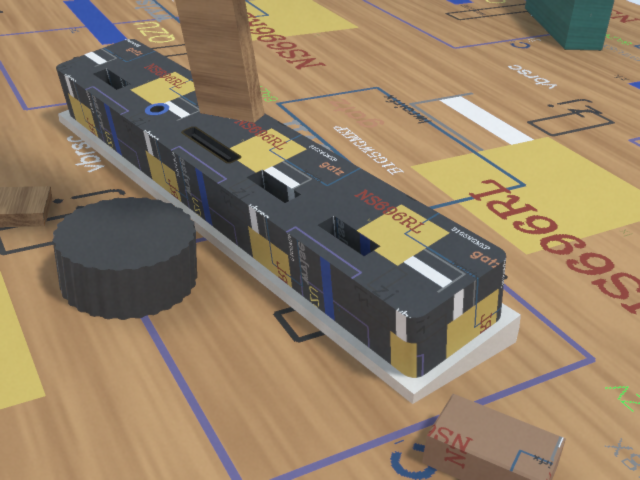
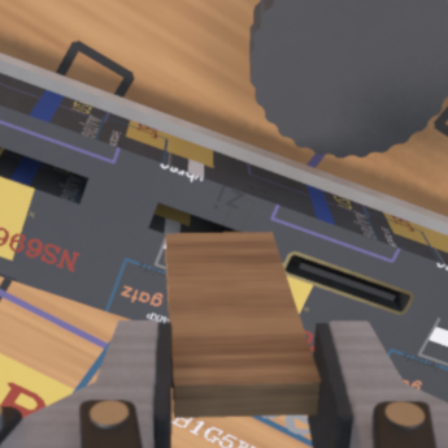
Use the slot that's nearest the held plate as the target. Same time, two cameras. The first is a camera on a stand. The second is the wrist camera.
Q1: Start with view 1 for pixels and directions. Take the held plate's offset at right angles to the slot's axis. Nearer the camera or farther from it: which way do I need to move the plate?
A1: Farther from it.
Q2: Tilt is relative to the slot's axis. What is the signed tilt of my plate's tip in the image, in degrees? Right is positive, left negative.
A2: 2°
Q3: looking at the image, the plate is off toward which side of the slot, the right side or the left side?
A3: the left side
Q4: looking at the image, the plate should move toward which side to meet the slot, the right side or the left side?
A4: the right side
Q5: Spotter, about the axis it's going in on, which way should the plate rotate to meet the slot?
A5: Clockwise
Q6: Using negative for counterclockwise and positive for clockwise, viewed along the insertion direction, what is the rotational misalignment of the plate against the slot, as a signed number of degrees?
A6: -20°
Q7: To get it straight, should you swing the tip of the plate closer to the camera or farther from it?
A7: farther
